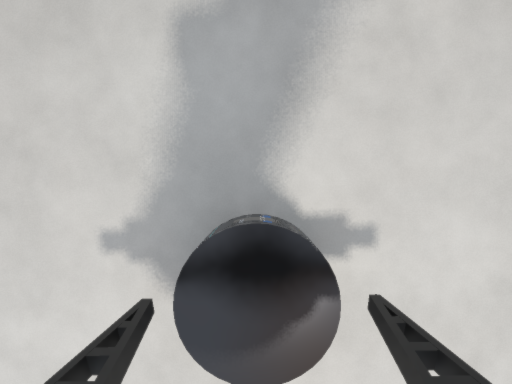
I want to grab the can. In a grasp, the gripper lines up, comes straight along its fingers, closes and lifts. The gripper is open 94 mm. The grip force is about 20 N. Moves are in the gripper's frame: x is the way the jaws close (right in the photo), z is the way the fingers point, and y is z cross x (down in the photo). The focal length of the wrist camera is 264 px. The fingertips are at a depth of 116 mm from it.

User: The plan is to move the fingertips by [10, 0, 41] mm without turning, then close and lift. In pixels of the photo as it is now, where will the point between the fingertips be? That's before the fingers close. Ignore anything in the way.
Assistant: [276, 253]

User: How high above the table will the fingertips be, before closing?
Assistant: 13 mm

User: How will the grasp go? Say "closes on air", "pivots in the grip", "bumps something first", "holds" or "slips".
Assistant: bumps something first
